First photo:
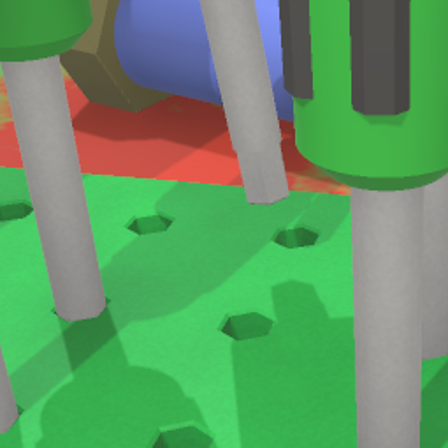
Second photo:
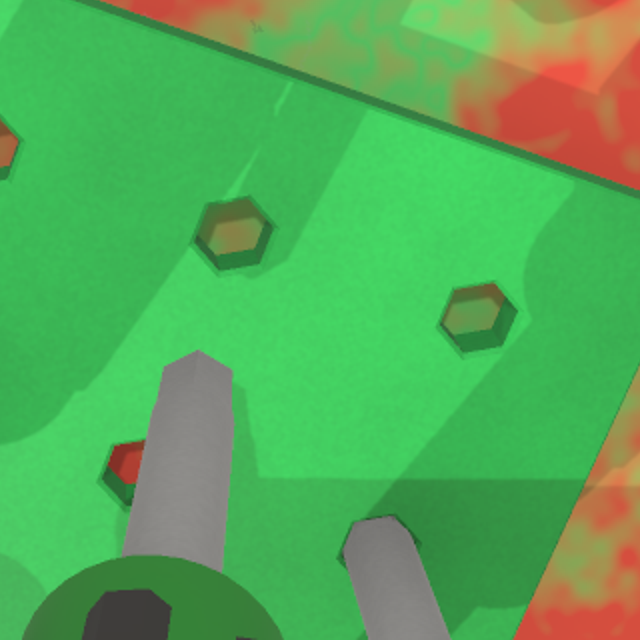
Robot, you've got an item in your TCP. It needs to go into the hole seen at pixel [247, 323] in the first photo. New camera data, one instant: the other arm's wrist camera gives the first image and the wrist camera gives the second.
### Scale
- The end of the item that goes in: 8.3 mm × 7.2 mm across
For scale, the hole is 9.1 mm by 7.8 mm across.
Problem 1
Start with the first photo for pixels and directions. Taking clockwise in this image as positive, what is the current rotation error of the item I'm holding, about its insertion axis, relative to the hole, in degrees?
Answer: -19°

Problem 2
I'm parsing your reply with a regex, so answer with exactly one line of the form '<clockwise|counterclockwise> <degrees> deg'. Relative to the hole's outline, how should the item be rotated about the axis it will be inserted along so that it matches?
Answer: clockwise 19 deg

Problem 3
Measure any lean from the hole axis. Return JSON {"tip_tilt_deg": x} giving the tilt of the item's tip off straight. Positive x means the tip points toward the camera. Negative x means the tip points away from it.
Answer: {"tip_tilt_deg": 2}

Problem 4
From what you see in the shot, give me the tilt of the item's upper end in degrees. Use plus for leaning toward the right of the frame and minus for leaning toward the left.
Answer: -7°

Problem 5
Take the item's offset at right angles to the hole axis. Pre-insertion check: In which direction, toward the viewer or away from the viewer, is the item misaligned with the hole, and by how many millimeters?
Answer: Away from the viewer, 17 mm

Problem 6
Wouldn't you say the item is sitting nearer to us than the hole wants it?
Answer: No

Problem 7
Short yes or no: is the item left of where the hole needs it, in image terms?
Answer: No
